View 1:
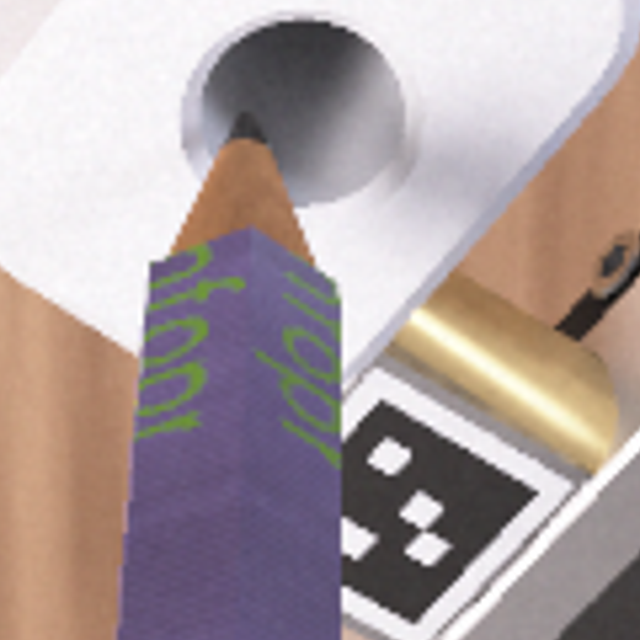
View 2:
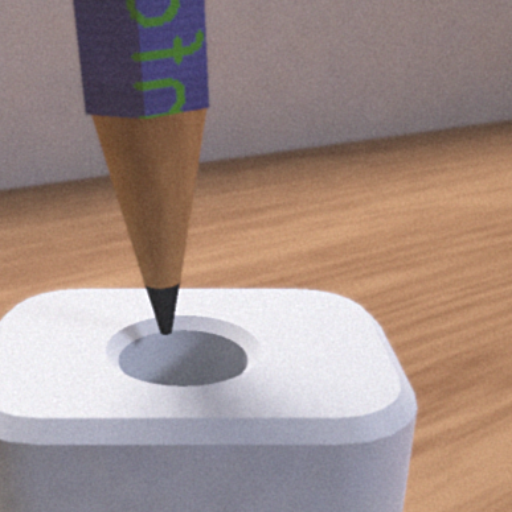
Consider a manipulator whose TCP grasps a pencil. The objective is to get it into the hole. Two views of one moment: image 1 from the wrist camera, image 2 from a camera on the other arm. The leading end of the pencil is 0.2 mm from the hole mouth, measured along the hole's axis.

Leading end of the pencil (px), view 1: [247, 119]
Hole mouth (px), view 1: [302, 123]
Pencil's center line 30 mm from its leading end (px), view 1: [230, 505]
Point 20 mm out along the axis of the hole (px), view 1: [308, 340]
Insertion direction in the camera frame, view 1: [0.01, -0.56, 0.83]
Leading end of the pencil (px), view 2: [166, 332]
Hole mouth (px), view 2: [183, 347]
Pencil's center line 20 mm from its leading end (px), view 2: [145, 54]
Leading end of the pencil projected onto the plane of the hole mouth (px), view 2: [166, 334]
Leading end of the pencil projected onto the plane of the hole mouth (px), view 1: [247, 118]
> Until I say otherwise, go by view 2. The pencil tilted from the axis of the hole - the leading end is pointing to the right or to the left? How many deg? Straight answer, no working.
Right, 3 degrees
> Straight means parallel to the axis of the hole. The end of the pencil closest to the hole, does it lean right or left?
It leans right.
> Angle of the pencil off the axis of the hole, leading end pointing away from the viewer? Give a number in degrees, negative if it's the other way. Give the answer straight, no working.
+1
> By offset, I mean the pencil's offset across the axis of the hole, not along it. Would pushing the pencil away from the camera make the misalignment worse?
Yes
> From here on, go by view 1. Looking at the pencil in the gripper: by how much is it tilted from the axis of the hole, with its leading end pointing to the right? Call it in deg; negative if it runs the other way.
+1
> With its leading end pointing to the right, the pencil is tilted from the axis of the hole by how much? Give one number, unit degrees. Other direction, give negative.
+1
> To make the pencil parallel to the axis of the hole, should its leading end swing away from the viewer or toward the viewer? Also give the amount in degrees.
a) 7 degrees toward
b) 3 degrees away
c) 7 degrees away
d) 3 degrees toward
b
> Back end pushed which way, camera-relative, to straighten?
Toward the camera.
